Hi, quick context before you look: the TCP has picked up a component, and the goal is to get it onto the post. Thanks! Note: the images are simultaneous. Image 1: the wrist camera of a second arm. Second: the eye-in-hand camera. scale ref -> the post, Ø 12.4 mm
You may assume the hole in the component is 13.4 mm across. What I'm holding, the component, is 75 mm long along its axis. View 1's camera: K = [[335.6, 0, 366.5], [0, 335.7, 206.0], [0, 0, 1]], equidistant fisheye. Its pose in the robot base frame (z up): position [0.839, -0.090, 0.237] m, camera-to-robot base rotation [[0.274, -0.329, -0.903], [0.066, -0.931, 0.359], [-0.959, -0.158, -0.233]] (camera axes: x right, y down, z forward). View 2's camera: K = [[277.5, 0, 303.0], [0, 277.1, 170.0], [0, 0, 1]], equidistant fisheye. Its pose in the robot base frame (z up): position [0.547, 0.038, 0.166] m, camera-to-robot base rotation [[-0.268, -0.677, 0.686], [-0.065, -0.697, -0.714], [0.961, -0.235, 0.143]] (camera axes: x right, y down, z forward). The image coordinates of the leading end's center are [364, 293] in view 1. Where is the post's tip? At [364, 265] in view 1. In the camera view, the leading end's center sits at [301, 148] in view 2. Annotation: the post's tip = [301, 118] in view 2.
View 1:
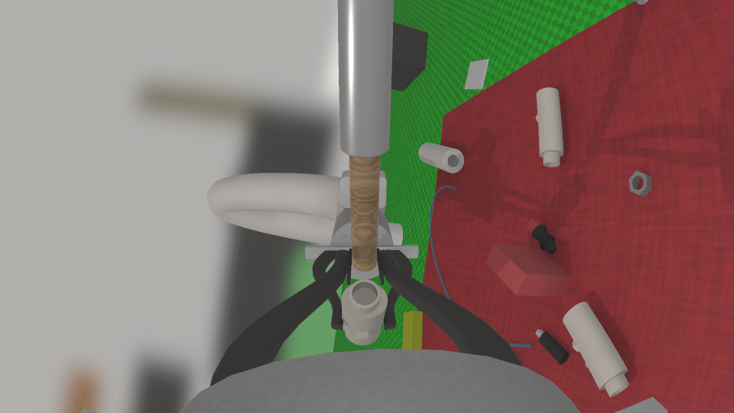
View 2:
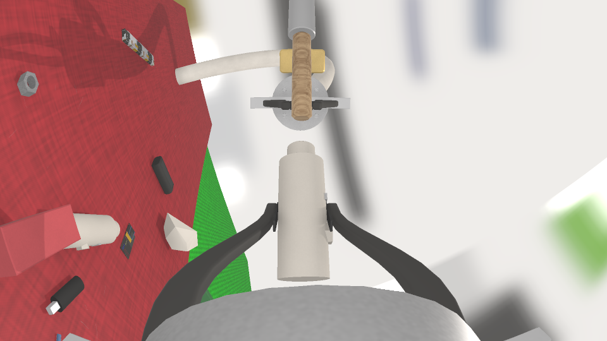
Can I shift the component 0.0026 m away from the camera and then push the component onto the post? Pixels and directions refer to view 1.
Not yet. Tilt the component's back end 20 degrees toward the camera, pivoting on its leading end. Then make that move, and slide it straight on.
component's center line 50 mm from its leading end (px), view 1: [363, 320]
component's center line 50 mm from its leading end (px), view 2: [302, 230]
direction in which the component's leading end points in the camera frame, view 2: [-0.02, -0.88, 0.48]
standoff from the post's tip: 0.0180 m
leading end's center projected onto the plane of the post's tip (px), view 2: [301, 119]
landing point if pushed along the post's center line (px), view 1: [365, 268]
